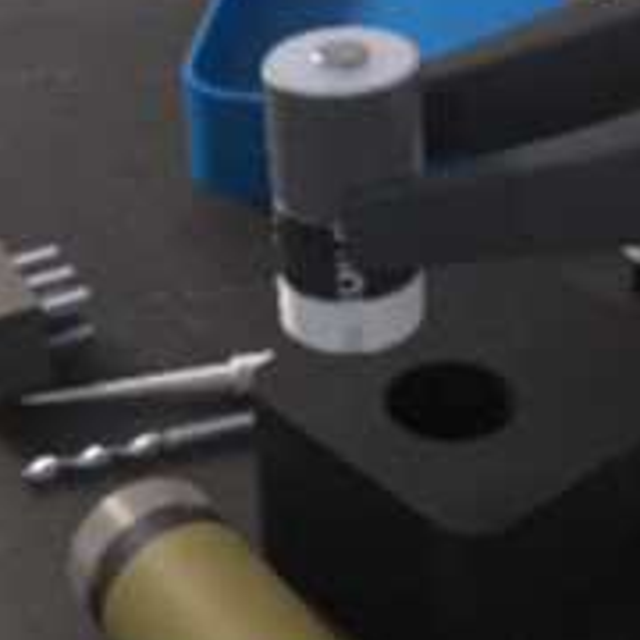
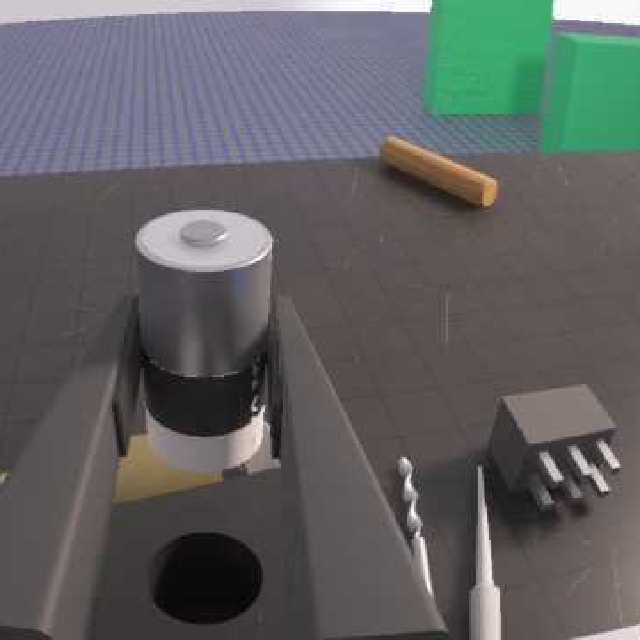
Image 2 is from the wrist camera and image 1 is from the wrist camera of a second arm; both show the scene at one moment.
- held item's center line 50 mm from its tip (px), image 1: (341, 58)
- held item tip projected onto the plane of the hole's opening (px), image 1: (352, 426)
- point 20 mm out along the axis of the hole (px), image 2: (201, 525)
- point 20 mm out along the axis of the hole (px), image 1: (455, 317)
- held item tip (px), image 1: (352, 313)
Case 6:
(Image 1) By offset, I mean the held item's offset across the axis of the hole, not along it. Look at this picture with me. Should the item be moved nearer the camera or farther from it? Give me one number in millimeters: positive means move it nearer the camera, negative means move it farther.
-9.2 mm
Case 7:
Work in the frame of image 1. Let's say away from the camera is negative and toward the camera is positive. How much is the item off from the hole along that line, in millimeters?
+9.2 mm
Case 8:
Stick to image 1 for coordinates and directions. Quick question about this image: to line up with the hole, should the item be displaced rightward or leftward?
It should be displaced rightward.
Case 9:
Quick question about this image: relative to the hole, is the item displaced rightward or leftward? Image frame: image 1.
It's displaced leftward.
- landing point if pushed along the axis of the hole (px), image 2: (208, 507)
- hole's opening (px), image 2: (204, 576)
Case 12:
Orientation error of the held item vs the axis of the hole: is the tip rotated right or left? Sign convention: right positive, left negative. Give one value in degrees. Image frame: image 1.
2
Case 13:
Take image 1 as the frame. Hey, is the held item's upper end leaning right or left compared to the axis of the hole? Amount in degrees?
left, 2°
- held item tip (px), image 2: (204, 433)
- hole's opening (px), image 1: (450, 399)
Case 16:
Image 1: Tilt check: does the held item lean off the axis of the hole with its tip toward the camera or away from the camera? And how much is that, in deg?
0°
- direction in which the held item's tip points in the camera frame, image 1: [0.09, 0.76, 0.65]
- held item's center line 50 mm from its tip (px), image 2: (203, 236)
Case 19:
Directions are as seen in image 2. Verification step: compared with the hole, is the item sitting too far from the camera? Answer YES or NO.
YES
